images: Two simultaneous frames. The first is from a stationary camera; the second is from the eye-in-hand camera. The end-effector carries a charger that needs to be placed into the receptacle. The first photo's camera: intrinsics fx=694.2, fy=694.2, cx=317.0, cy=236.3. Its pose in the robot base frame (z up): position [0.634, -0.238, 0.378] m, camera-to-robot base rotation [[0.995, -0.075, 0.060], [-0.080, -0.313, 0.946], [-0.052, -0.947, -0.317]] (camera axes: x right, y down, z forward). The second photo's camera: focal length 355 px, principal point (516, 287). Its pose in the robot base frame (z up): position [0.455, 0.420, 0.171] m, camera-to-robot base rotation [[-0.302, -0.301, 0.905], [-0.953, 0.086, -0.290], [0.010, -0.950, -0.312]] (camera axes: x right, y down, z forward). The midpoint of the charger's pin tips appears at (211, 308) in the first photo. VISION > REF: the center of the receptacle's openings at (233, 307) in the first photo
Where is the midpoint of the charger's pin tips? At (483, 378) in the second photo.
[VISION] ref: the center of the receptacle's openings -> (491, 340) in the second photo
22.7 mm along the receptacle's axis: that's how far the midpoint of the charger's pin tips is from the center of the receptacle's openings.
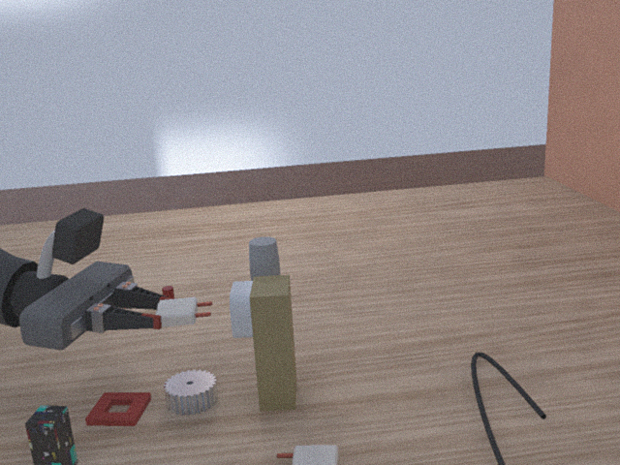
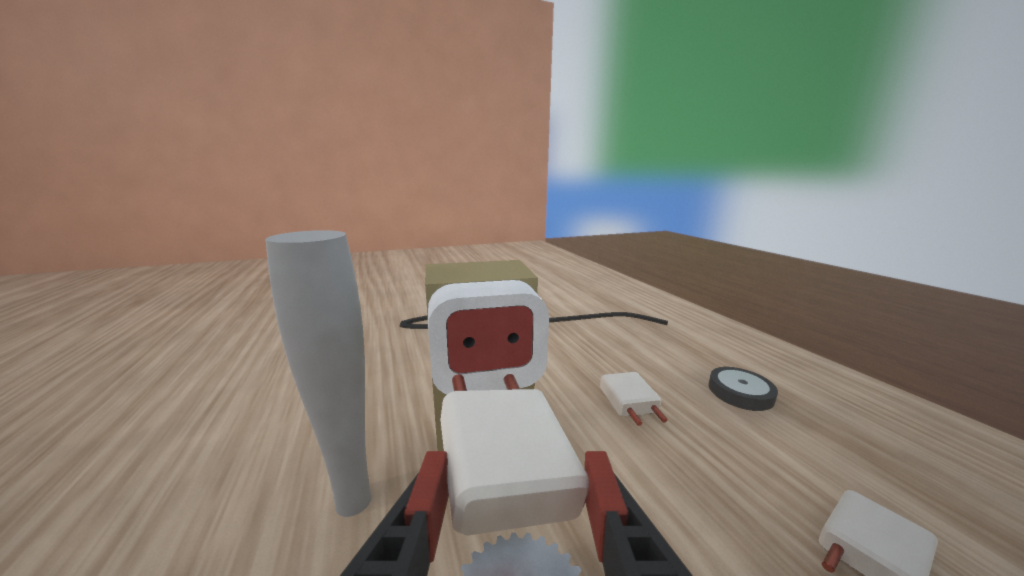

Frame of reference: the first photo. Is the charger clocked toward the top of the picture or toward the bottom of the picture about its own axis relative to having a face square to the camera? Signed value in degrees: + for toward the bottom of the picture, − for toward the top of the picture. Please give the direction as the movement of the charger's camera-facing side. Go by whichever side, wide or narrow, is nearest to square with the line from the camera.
32.2
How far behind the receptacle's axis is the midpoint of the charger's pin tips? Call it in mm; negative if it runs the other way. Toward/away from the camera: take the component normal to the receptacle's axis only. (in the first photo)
7.5
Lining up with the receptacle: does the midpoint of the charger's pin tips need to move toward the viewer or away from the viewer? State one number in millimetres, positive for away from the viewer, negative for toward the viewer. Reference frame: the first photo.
-7.5
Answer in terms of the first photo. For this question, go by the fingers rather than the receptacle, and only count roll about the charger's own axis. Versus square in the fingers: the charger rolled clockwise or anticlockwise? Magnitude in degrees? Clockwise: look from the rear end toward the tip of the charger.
9.9 degrees clockwise
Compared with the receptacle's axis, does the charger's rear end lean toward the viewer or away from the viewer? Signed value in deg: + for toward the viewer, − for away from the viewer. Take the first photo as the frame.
1.1
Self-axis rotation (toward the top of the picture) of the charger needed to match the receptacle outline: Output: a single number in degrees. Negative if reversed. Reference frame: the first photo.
8.7
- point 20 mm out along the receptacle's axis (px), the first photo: (213, 308)
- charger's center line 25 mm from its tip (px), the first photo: (186, 311)
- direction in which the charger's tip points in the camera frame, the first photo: [0.99, -0.10, 0.01]
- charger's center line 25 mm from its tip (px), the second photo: (499, 425)
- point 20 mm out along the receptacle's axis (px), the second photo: (500, 364)
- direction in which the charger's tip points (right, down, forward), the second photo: [-0.27, -0.34, 0.90]
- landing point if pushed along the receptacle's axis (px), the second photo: (475, 349)
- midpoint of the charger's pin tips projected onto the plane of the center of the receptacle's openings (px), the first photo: (234, 307)
